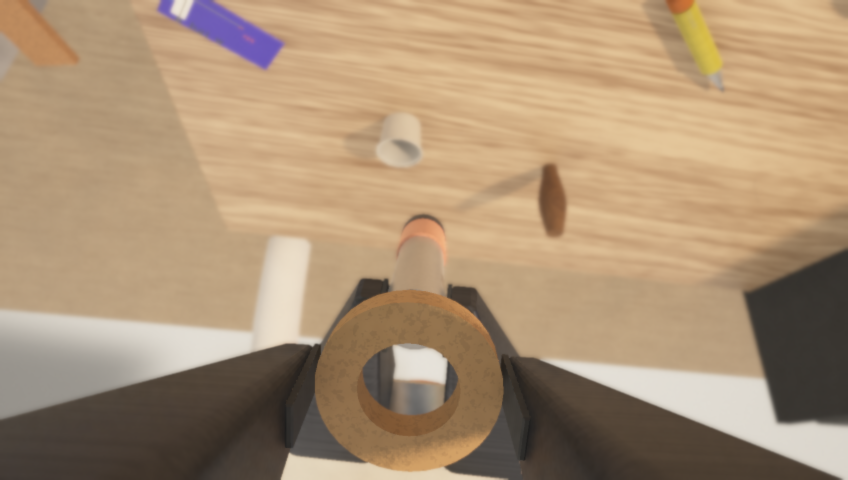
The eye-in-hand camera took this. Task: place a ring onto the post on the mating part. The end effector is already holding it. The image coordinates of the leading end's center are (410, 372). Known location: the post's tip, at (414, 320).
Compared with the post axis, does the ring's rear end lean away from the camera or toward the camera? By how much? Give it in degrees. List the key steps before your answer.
Leading end at (410, 372)
10 mm back along its center line: (407, 400)
If it were straight, that would be at (407, 400)
The difference has a component of 0.1 px toward the camera
At about 4.98 px/mm, that's 0.1 / 4.98 = 0.0 mm
Its rear end leans asin(0.0 / 10) = 0° that way
Final answer: 0°

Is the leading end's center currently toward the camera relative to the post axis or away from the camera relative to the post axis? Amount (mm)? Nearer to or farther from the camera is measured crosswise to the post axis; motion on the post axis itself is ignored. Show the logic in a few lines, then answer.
Leading end at (410, 372), post at (414, 320)
Gap along the axis ≈ 10.6 mm
Pushed straight on, it lands at (413, 348)
Its miss has a component of 28.1 px away from the camera
Scale that way ≈ 4.23 px/mm
Offset = 28.1 / 4.23 = 6.6 mm
Final answer: Away, 6.6 mm

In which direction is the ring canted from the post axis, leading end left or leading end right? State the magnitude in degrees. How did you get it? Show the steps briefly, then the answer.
Leading end at (410, 372)
10 mm back along its center line: (407, 400)
If it were straight, that would be at (407, 400)
The difference has a component of 0.2 px left
At about 5.61 px/mm, that's 0.2 / 5.61 = 0.0 mm
Its rear end leans asin(0.0 / 10) = 0° that way
Final answer: 0°

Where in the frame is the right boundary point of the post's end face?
(446, 323)

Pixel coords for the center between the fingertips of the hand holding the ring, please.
(410, 366)

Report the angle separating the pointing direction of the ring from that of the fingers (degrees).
2°

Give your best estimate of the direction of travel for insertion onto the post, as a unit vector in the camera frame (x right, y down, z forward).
[0.02, -0.25, 0.97]

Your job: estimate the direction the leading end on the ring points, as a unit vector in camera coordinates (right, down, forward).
[0.02, -0.25, 0.97]
